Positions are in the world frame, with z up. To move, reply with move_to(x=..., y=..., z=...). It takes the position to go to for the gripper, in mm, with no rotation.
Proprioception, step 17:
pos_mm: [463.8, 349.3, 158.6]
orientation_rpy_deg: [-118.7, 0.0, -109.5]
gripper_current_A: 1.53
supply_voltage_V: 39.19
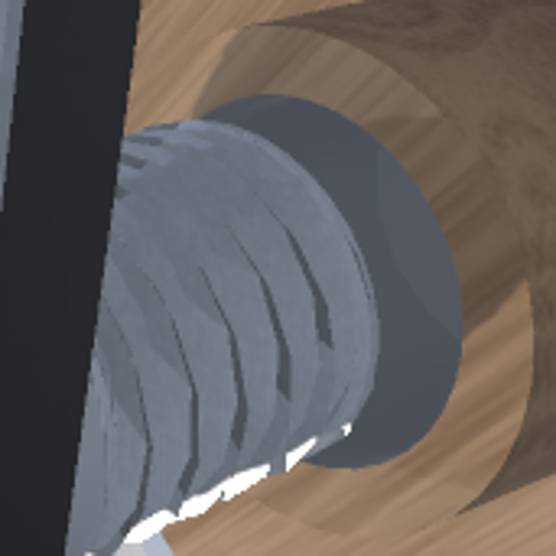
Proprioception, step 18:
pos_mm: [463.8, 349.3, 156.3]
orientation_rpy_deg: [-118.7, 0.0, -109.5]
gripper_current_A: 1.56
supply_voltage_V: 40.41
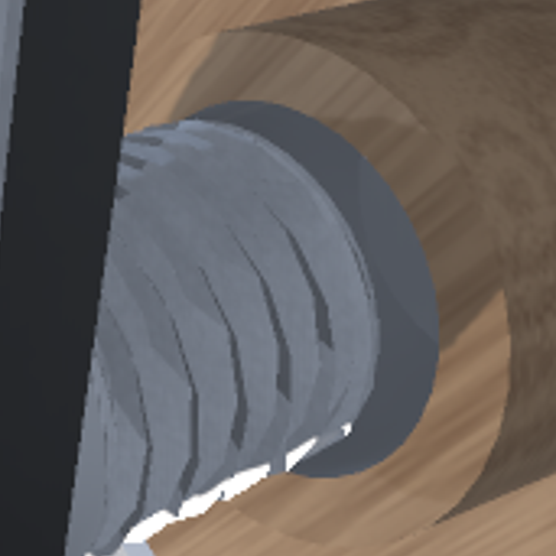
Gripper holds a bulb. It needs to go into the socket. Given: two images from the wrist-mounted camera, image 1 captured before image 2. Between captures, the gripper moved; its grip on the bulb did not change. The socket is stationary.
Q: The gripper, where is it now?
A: [463.8, 349.3, 156.3]
